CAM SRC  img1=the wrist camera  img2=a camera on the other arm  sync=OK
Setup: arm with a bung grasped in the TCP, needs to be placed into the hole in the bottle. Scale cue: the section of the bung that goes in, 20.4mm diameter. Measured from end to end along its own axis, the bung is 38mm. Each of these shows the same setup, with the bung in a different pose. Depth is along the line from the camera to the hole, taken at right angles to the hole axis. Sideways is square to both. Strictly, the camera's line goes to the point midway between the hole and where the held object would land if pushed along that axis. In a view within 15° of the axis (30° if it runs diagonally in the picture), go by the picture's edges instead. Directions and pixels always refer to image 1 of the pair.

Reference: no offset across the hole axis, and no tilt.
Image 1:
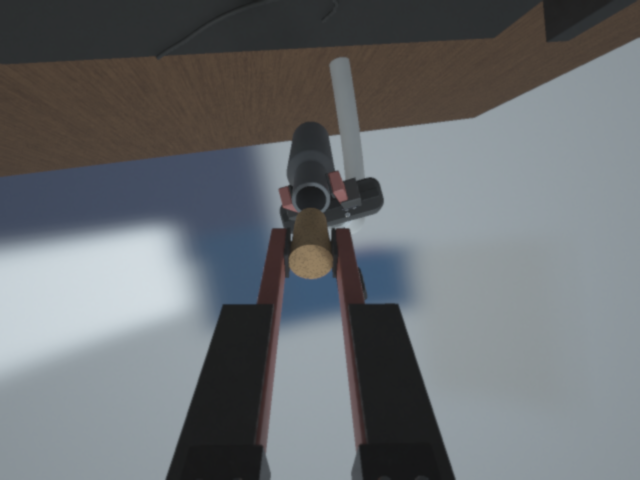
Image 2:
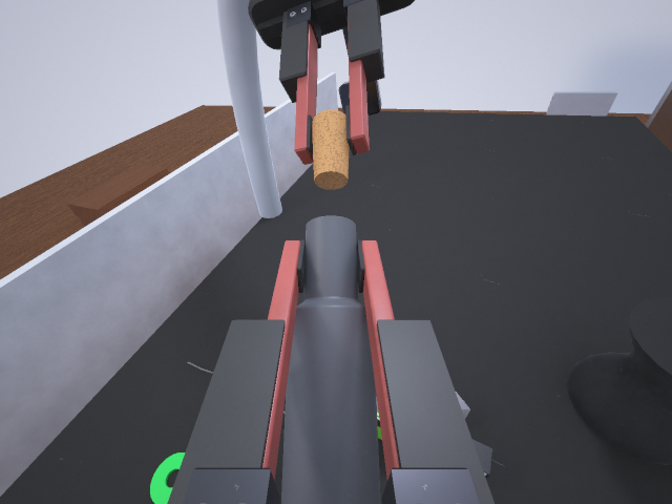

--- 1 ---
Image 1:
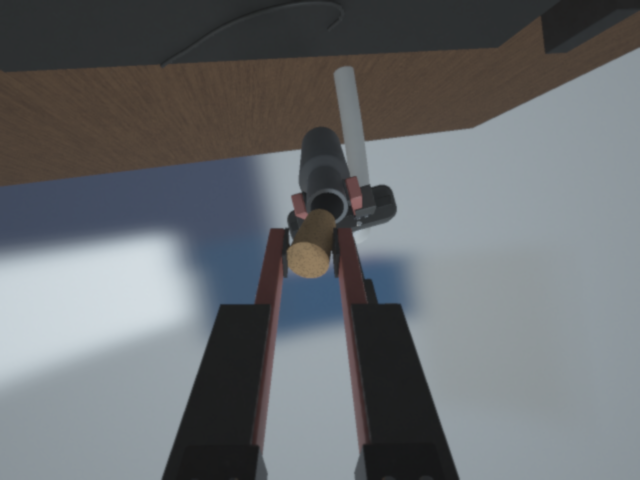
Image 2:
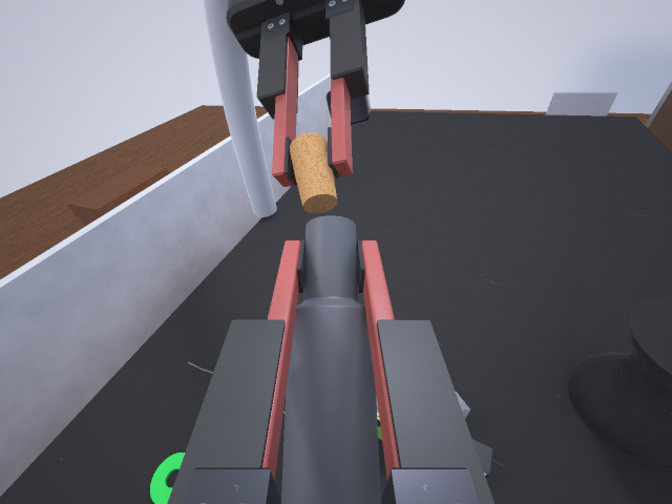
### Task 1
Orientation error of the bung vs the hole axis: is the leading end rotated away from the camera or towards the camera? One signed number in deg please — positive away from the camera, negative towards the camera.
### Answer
1.7

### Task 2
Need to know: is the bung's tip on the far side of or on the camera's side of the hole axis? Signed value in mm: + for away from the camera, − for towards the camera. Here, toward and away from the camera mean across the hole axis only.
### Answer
3.8

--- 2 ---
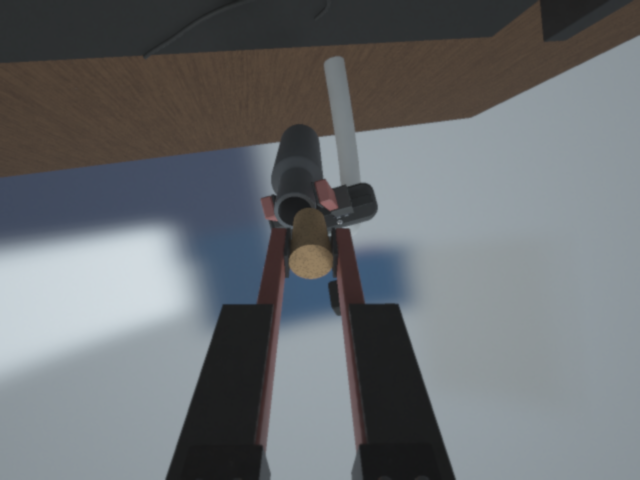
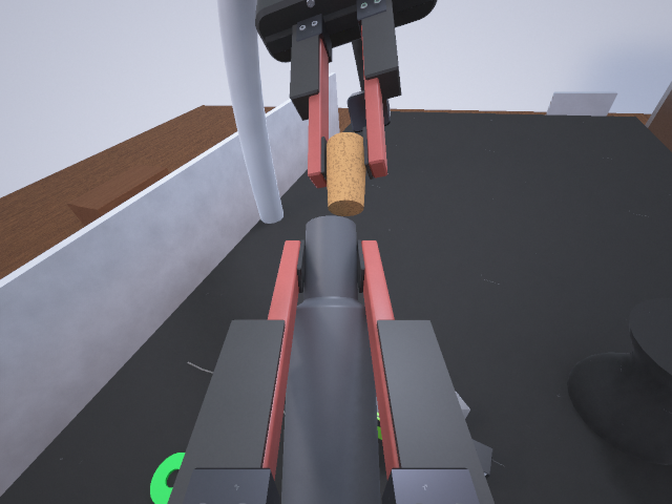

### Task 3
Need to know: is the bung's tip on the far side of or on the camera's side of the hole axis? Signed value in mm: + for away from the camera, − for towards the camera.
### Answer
1.5

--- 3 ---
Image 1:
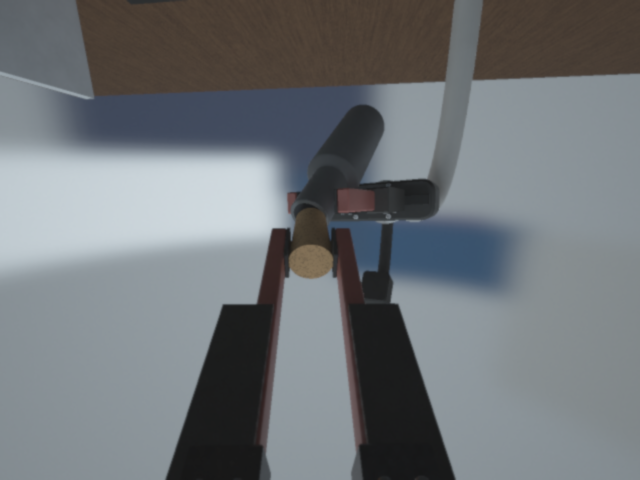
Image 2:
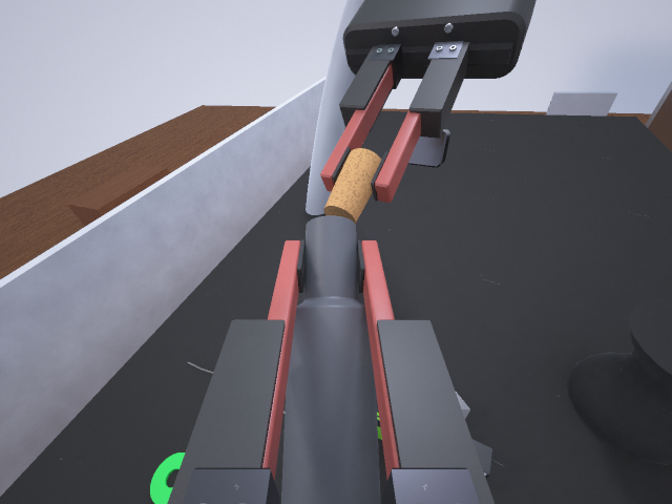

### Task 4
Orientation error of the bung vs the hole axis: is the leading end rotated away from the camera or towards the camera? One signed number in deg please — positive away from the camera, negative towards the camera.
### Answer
19.2

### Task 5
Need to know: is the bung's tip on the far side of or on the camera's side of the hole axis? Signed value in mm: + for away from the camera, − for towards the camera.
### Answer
-4.1

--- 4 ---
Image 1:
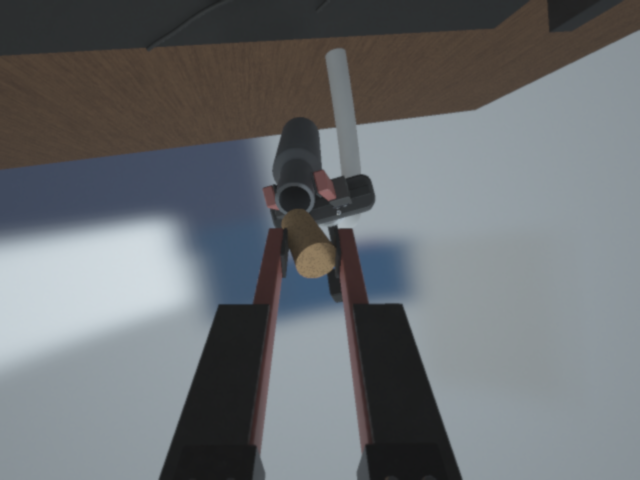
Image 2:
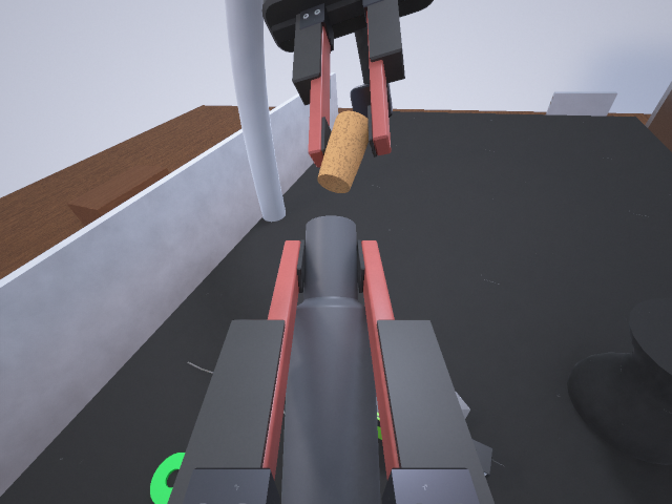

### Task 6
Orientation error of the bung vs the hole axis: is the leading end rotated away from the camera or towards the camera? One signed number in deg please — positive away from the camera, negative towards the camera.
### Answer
3.9

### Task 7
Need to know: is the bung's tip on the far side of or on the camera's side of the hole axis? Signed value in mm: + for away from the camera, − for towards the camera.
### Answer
1.5
